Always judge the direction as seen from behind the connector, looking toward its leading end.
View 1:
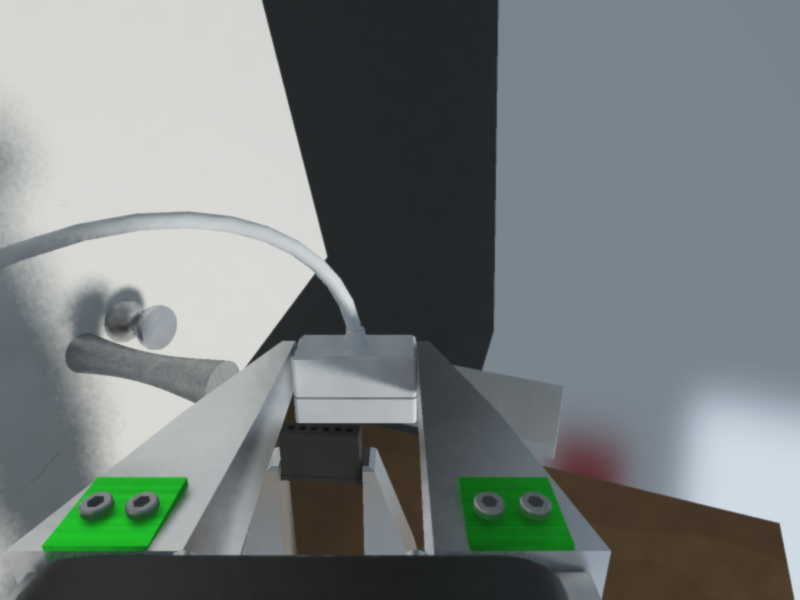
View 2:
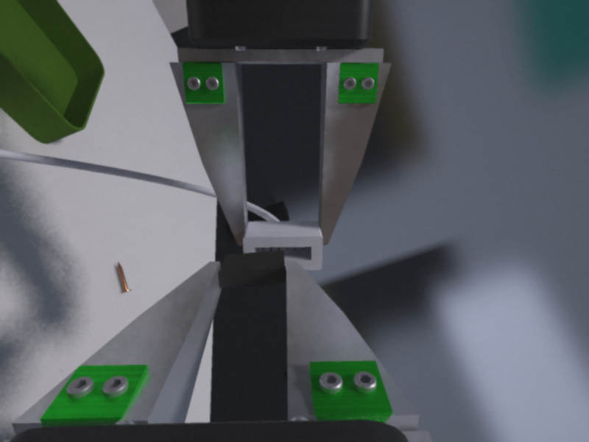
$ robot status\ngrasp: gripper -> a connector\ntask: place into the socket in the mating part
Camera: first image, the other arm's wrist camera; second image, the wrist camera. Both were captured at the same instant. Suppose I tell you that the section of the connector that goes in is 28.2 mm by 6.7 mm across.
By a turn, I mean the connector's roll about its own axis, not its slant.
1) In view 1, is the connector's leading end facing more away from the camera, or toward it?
toward
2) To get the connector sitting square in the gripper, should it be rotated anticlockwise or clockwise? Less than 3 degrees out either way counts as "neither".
clockwise
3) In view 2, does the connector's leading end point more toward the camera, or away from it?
away
